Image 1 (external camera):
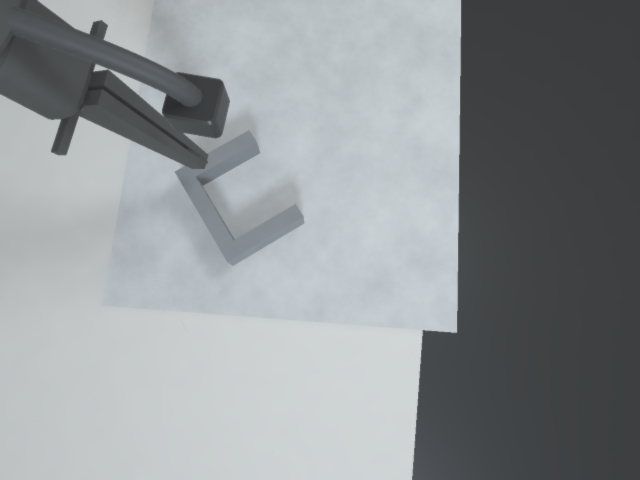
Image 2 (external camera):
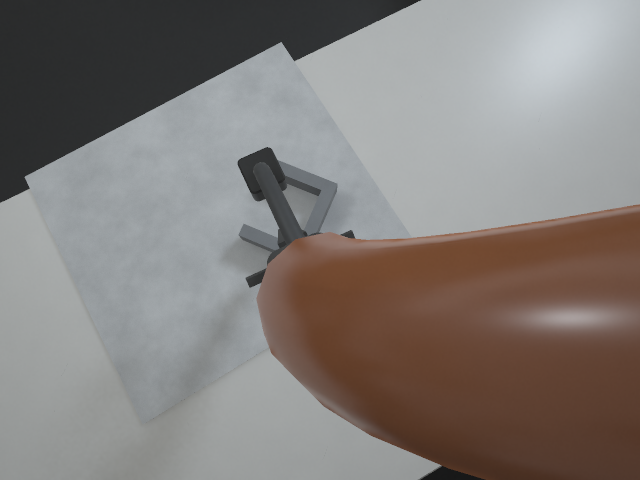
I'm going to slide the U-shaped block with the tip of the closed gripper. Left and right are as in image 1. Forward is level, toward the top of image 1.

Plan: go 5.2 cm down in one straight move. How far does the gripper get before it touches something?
About 2.7 cm
